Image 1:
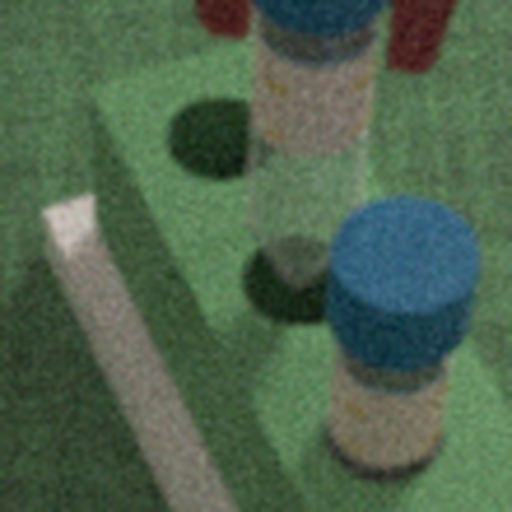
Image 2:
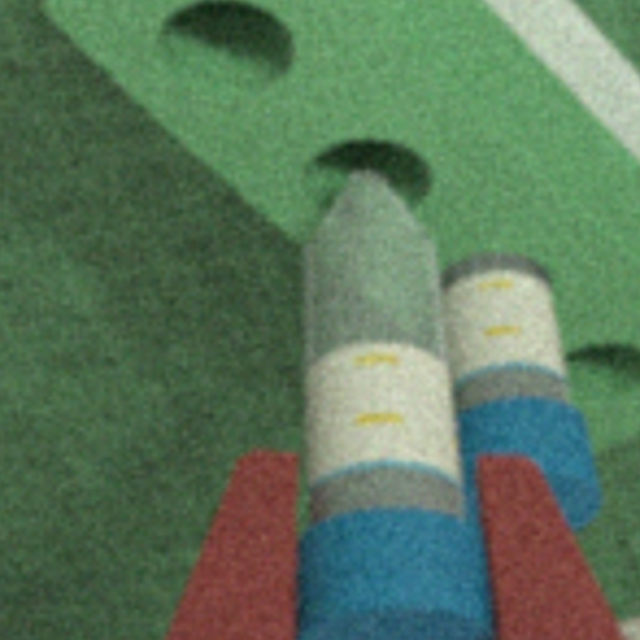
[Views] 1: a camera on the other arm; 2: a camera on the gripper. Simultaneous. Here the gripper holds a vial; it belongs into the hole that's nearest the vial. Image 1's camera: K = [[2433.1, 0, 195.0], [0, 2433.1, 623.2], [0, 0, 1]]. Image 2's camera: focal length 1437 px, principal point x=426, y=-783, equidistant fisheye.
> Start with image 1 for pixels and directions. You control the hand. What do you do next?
It's lined up and straight, so slide it straight in.
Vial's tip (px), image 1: x=298, y=277
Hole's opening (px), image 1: x=298, y=280
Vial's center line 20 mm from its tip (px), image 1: x=306, y=171
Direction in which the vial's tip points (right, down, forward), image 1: [-0.01, 0.51, 0.86]
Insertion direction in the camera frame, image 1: [0.00, 0.51, 0.86]
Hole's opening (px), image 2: x=367, y=181
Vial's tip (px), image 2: x=366, y=180
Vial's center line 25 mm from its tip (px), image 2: x=375, y=343
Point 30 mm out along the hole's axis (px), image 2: x=377, y=381
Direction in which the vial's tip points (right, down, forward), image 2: [-0.07, -0.12, 0.99]
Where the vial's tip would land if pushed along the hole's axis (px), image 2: x=366, y=179
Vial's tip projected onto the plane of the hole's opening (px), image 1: x=298, y=278
